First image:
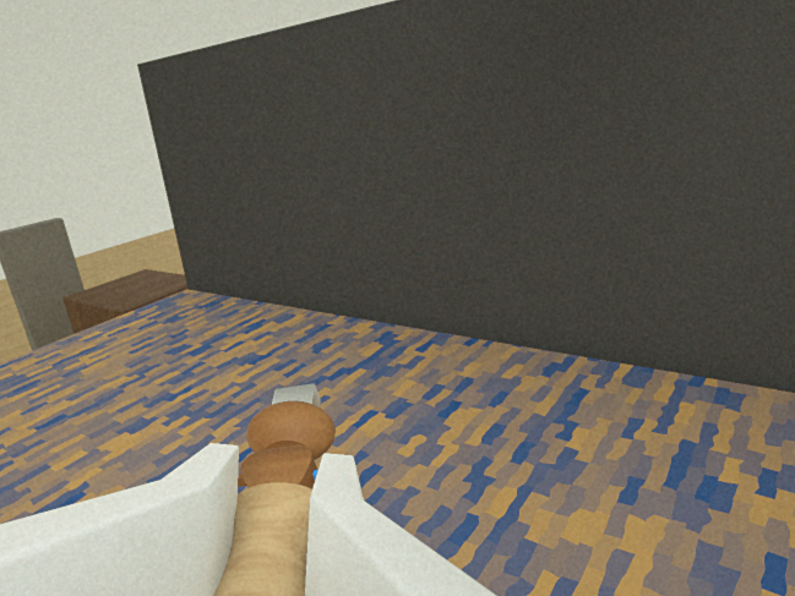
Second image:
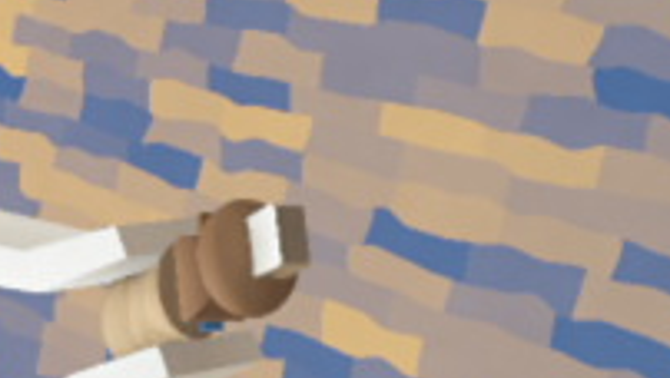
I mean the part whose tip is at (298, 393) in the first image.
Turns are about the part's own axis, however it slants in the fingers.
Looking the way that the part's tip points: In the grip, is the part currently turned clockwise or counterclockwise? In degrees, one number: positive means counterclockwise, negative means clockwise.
15.1

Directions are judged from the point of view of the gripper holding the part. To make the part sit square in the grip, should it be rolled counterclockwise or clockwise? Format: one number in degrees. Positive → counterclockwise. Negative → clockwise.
-15.1

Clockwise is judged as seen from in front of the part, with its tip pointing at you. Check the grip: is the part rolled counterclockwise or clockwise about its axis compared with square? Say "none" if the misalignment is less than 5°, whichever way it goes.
clockwise

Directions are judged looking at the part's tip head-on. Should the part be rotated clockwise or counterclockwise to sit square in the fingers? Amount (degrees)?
15.1° counterclockwise
